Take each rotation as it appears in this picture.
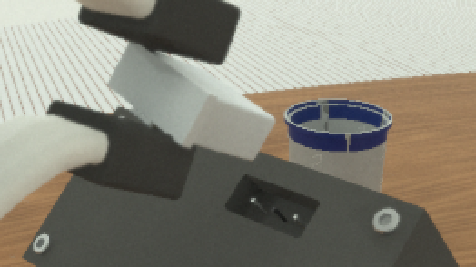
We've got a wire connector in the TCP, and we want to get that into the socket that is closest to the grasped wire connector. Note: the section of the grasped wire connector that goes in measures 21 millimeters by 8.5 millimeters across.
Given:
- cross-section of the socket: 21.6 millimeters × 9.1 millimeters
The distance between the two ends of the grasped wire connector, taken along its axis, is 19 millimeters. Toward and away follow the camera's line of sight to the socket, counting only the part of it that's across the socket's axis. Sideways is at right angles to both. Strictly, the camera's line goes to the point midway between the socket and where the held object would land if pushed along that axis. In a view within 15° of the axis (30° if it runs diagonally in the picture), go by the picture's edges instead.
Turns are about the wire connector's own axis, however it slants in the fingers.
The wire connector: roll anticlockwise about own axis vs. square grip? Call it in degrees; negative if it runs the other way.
-15
